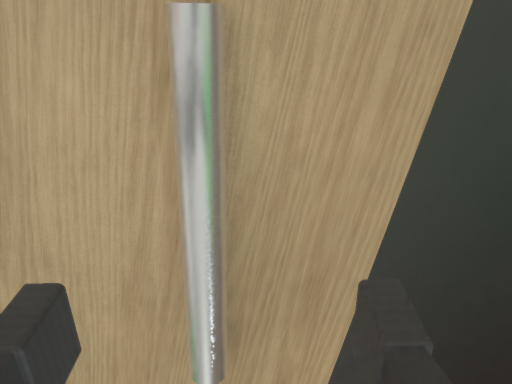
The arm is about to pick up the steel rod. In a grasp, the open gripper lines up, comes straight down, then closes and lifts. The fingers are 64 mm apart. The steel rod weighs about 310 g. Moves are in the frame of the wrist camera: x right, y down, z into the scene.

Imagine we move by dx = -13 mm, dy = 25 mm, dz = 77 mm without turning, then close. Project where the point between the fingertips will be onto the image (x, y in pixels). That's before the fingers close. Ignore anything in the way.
(202, 320)

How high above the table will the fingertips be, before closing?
16 mm

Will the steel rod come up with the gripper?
No.

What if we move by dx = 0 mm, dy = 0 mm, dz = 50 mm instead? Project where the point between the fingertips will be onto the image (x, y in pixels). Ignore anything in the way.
(228, 273)

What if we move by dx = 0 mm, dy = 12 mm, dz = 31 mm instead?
(224, 323)

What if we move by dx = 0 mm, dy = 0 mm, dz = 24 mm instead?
(223, 290)

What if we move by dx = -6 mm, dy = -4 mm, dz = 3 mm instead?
(188, 294)

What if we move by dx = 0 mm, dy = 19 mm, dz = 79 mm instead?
(233, 304)

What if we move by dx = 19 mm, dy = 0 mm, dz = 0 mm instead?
(297, 316)
